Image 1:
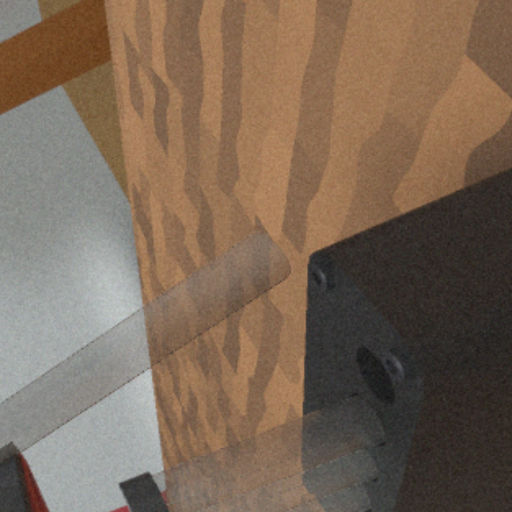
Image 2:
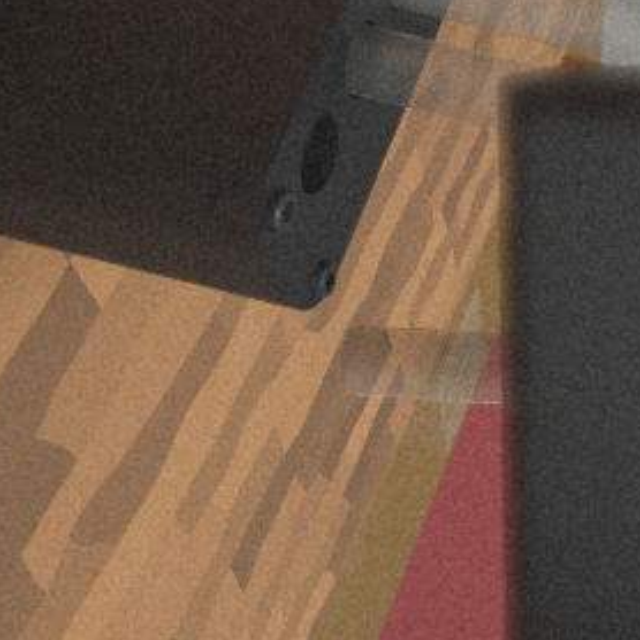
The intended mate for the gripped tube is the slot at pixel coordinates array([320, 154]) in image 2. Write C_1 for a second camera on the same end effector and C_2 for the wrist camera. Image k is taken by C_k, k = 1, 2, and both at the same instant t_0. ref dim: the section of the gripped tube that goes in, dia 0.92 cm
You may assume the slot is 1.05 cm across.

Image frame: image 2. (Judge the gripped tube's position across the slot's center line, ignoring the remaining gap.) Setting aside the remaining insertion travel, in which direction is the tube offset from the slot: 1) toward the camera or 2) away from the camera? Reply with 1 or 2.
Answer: 2

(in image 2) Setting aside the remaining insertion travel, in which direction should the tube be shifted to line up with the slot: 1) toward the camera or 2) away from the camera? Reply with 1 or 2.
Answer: 1

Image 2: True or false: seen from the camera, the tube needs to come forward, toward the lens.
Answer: True

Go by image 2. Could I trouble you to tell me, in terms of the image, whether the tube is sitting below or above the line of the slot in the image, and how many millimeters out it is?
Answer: Below, 24.4 mm

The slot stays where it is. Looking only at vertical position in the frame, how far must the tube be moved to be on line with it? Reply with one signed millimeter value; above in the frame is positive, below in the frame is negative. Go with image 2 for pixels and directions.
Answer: +24.4 mm

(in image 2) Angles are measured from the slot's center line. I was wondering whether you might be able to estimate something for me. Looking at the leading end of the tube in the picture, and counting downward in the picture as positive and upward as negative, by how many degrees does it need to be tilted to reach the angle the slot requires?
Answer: -11°

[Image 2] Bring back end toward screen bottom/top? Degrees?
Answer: Toward screen bottom, 11°

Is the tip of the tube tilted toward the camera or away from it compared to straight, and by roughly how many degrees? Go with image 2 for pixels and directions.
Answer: Away from the camera, 4°
